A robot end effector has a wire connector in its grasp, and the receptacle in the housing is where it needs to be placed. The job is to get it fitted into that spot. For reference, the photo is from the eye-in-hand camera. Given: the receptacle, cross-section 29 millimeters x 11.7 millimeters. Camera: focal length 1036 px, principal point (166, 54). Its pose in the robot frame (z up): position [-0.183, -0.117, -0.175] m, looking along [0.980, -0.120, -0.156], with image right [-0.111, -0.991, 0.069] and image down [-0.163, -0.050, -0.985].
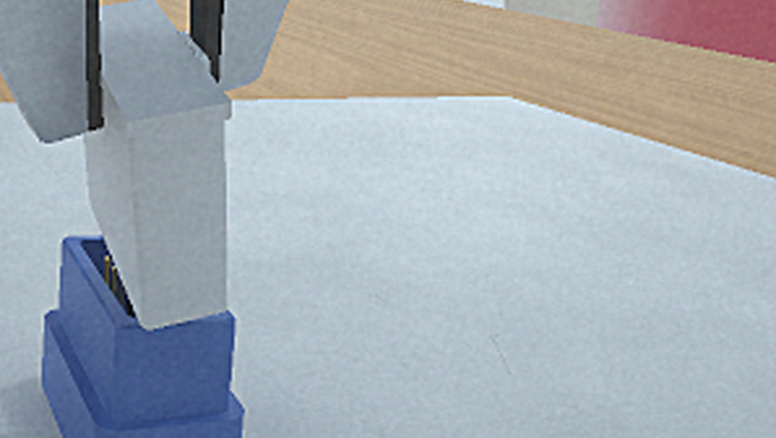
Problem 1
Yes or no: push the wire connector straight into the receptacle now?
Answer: No. Swing the wire connector's upper end 6° right and 18° away from the camera, pivoting on its leading end. Move the wire connector 1.4 mm left and 9.3 mm away from the camera. Then guide it straight in.

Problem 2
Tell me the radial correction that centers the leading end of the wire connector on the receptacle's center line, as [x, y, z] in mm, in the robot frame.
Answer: [9.4, 0.3, 0.0]

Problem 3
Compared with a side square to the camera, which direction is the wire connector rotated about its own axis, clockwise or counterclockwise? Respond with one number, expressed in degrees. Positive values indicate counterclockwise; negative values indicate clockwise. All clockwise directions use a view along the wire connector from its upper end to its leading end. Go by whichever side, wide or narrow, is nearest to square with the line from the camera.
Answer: 14

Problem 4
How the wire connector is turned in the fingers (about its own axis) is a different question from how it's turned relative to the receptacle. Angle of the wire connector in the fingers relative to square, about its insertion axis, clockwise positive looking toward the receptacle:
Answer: +11°

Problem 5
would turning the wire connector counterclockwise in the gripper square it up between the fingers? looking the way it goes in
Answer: yes

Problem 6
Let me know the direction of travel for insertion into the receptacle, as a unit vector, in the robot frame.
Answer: [0.00, 0.00, -1.00]
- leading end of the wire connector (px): (154, 252)
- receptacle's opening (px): (141, 273)
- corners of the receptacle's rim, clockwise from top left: (77, 240), (151, 237), (217, 313), (129, 319)
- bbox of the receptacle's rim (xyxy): [77, 237, 217, 319]
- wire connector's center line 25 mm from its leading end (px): (143, 81)
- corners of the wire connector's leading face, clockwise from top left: (88, 202), (162, 186), (231, 312), (143, 333)
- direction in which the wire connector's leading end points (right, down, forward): [0.04, 0.89, 0.45]
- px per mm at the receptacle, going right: 7.2
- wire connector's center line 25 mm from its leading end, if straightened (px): (167, 61)
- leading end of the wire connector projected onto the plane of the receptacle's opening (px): (150, 300)
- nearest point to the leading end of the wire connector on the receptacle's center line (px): (144, 228)
